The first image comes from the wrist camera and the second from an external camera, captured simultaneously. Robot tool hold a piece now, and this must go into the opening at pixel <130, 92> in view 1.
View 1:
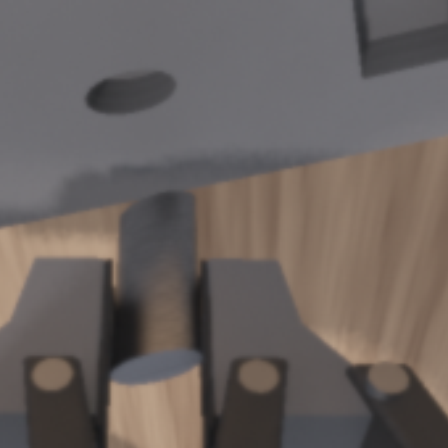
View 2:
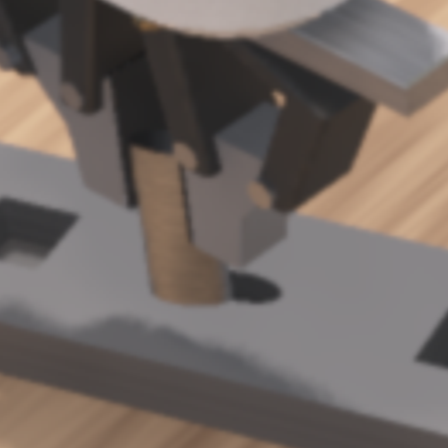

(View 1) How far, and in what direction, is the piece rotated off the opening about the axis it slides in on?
10 degrees counterclockwise
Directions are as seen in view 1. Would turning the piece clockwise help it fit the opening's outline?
Yes.
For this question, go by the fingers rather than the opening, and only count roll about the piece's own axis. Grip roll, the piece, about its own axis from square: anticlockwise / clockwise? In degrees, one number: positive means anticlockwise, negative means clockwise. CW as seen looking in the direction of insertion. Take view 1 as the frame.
27
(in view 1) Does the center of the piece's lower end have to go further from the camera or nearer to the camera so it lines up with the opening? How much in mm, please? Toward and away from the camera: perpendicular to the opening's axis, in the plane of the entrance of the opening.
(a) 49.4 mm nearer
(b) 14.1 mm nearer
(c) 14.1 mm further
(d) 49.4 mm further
b
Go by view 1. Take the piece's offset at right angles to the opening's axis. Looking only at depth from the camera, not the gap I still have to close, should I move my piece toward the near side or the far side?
Toward the near side.
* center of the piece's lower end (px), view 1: (157, 210)
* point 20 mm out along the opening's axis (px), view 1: (124, 181)
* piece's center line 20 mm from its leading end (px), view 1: (156, 308)
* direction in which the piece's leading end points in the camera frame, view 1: [0.01, -0.75, 0.66]
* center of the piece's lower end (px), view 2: (191, 293)
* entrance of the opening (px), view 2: (241, 287)
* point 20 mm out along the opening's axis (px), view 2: (228, 190)
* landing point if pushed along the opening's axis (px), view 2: (198, 343)
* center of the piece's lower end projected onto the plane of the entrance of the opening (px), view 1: (158, 166)
